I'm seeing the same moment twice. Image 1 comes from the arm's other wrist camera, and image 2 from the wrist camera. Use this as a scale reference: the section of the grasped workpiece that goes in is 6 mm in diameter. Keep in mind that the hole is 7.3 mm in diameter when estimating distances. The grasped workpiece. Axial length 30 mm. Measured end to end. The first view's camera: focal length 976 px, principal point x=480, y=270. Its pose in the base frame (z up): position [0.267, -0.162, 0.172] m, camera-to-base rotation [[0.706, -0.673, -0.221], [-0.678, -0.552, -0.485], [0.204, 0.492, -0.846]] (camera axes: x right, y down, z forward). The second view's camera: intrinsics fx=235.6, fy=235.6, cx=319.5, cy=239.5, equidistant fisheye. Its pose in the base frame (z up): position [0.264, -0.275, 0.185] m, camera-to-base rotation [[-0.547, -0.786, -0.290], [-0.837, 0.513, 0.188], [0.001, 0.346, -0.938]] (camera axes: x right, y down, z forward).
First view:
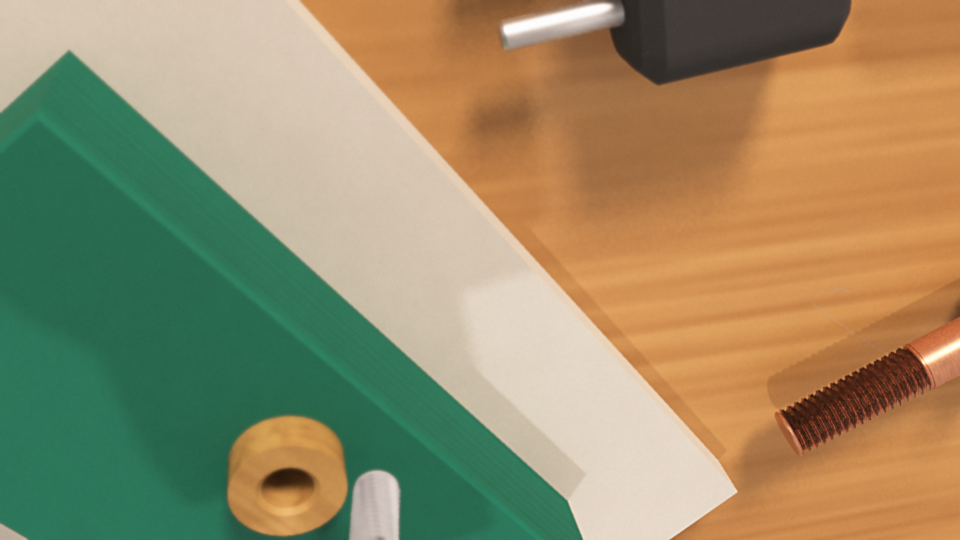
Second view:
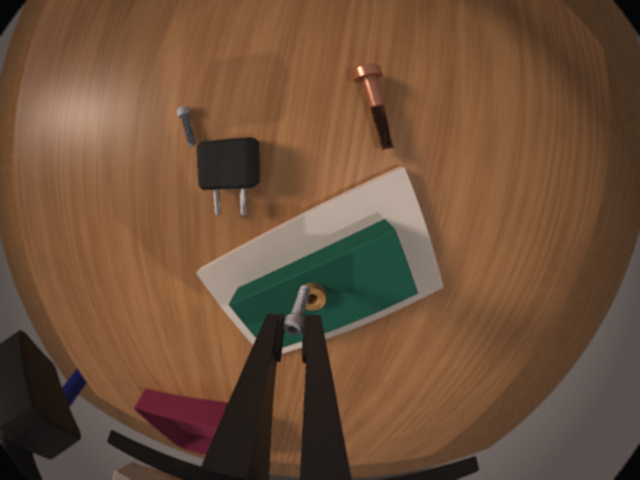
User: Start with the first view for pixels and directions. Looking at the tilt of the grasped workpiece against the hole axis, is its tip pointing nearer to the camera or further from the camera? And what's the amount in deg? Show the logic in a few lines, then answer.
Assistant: If it were straight, the grasped workpiece would be seen about 43° from end-on
It's seen about 36° from end-on
Its rear end leans 43 - 36 = 7° nearer to the camera, so its tip points further from the camera
Answer: further, 7°

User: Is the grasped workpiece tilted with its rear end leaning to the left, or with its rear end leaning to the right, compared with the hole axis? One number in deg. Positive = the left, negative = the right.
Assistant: 8

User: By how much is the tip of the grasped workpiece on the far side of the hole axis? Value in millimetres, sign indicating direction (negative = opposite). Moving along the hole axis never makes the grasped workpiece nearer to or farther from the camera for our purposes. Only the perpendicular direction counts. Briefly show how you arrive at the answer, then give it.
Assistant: The first view: tip at x=376, y=488, hole at x=288, y=491
The second view: tip at x=305, y=289, hole at x=312, y=299
Let g be the gap along the axis, d the offset away from the first view's camera, and s the offset to the right in the first view
s ≈ 11.6 mm
In the first view it looks 0.7 mm out along the axis: 0.67 g + 0.74 d - 0.05 s = 0.7
In the second view it looks -4.0 mm across the axis (right is positive): 0.99 d + 0.13 s = -4.0
Solving: g = 8.1 mm, d = -5.6 mm
Answer: -5.6
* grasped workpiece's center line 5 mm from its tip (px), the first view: x=375, y=512
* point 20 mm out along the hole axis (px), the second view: x=311, y=321
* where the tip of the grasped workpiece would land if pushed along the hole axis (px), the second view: x=306, y=281
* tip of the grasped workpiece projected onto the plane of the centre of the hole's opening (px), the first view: x=370, y=449
